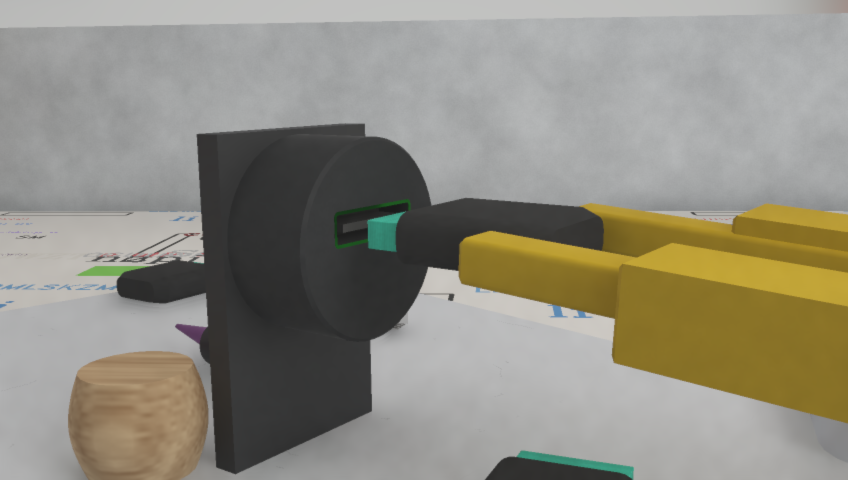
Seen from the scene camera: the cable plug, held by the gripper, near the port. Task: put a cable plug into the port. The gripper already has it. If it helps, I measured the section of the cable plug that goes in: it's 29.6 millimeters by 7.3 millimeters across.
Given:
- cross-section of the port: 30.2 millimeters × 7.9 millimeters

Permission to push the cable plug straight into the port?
Yes. It's lined up and straight, so slide it straight in.
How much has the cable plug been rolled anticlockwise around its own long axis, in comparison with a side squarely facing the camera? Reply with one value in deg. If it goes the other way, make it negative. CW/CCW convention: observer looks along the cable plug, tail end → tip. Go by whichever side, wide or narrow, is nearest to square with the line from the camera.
12
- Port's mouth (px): (374, 222)
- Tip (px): (402, 225)
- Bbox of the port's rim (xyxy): [336, 202, 408, 245]
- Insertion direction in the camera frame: [-0.81, -0.10, 0.58]
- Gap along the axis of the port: 9.8 mm
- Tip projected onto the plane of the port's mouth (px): (374, 222)
